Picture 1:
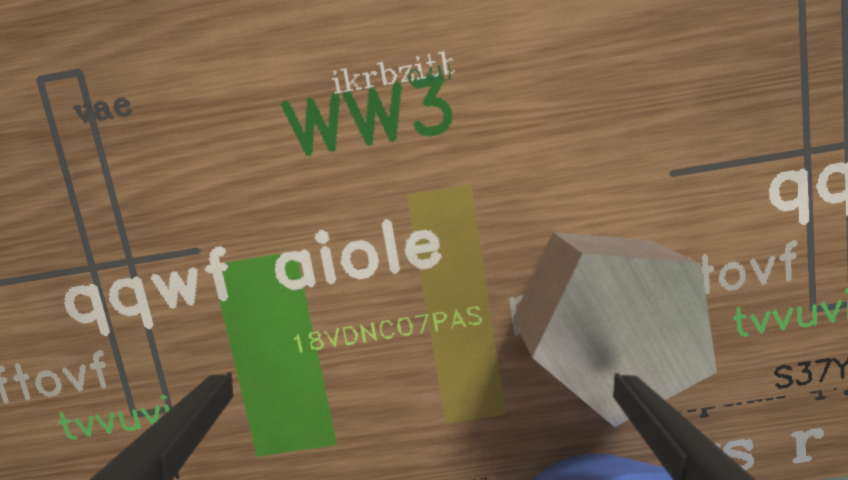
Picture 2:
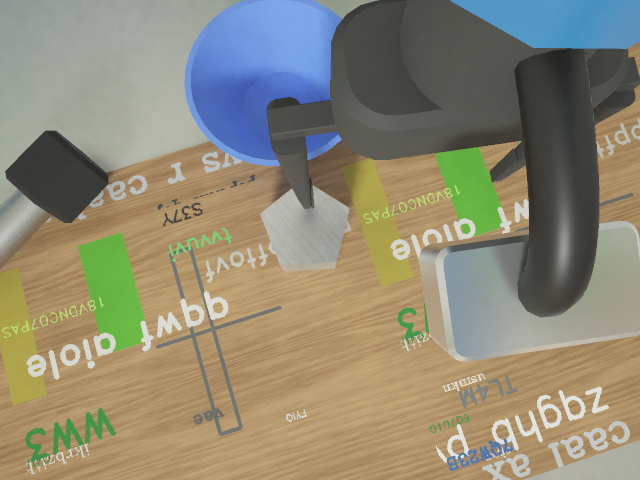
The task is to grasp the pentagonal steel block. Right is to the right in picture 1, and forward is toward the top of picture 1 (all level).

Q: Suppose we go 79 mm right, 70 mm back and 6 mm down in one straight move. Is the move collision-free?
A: No.
